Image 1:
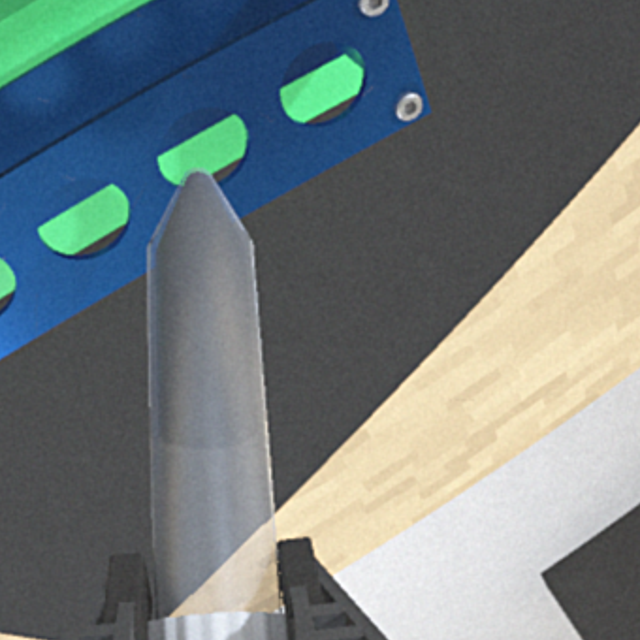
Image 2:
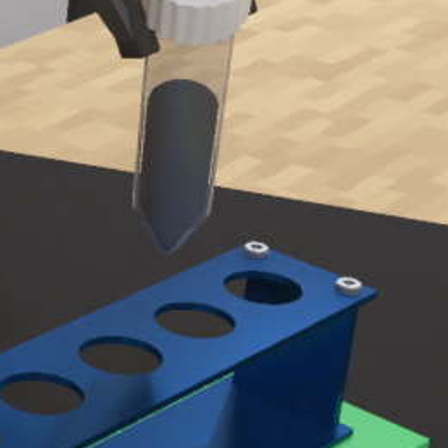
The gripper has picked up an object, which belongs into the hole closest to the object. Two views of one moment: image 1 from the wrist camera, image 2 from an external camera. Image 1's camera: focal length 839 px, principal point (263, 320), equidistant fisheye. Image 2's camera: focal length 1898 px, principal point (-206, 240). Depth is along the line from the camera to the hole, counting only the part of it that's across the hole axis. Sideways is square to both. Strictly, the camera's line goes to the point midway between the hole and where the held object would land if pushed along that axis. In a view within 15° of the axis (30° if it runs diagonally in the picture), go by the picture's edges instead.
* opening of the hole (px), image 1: (204, 151)
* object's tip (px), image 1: (197, 174)
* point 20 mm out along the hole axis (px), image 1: (234, 197)
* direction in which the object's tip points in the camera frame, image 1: [-0.07, -0.88, 0.46]
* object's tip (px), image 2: (166, 246)
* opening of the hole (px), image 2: (194, 319)
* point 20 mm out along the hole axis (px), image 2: (204, 247)
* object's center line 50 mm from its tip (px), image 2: (182, 108)
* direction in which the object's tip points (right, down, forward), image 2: [0.08, 0.63, 0.77]
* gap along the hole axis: 18.7 mm
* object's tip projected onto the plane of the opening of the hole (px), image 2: (158, 313)
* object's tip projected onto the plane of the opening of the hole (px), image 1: (171, 132)

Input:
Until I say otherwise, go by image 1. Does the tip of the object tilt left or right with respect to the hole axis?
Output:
right

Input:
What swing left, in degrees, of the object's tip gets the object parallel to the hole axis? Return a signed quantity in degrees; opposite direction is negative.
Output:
23.0

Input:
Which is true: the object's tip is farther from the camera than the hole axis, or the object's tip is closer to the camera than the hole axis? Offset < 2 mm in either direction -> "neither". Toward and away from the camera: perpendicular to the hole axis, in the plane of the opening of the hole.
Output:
closer

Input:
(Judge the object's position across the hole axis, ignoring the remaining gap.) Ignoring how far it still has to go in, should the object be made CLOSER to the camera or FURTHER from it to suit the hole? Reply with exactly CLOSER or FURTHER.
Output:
FURTHER

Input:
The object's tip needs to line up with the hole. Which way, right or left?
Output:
right

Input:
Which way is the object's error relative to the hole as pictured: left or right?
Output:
Left

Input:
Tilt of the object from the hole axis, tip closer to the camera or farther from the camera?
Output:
closer

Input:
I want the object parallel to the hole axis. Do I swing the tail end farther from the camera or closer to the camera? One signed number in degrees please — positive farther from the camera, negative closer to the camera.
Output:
-14.4

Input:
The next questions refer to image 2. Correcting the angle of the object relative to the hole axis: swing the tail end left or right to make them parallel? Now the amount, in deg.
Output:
right, 0.1°

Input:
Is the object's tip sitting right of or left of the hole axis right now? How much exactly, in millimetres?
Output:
left, 9.0 mm

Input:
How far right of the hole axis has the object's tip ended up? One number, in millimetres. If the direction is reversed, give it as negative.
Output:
-9.0
